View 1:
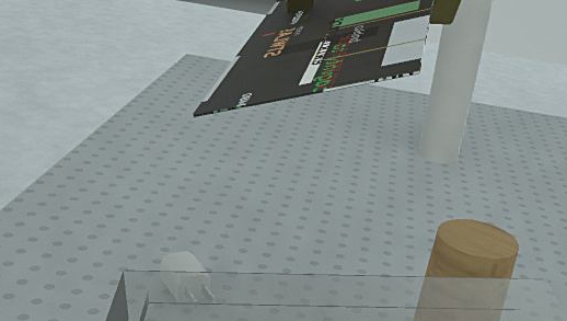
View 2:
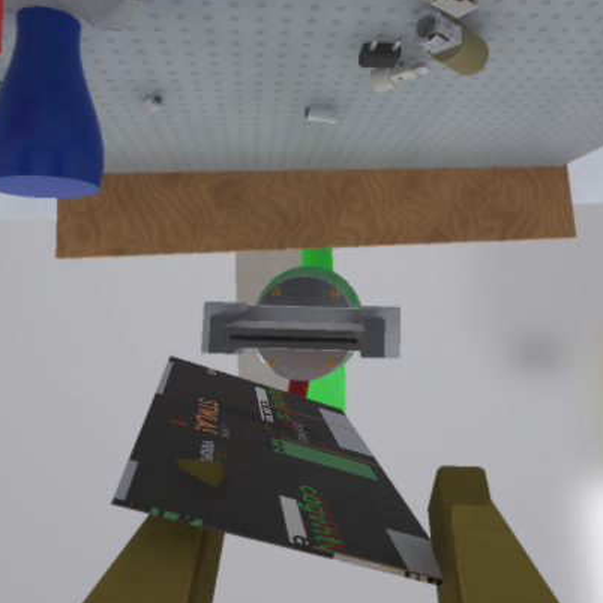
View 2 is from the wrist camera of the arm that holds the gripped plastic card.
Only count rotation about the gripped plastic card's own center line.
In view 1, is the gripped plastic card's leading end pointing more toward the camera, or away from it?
toward
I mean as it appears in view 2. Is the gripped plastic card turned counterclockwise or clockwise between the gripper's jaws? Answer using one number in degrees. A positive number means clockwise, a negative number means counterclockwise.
19
